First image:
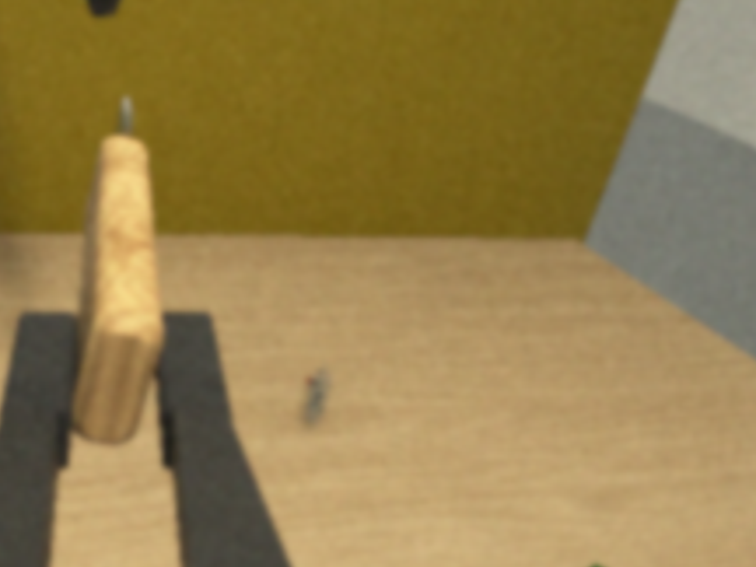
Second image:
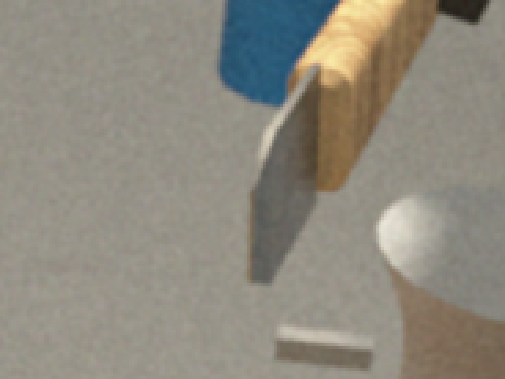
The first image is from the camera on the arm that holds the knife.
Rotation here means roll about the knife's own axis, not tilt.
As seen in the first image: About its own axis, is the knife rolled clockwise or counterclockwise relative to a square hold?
Clockwise
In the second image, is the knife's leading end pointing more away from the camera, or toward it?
Toward
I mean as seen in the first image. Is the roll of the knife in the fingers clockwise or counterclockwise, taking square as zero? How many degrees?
13° clockwise
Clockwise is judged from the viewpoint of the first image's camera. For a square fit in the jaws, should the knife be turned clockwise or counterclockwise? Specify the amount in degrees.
13° counterclockwise
